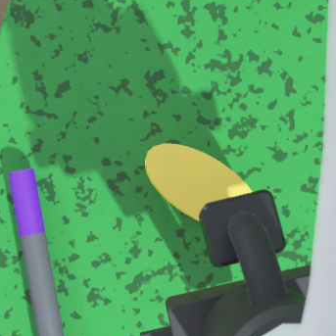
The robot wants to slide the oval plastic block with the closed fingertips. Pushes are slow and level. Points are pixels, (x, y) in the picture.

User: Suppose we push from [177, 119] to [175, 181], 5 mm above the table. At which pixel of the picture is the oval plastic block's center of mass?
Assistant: [200, 187]

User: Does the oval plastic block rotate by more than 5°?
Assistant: Yes
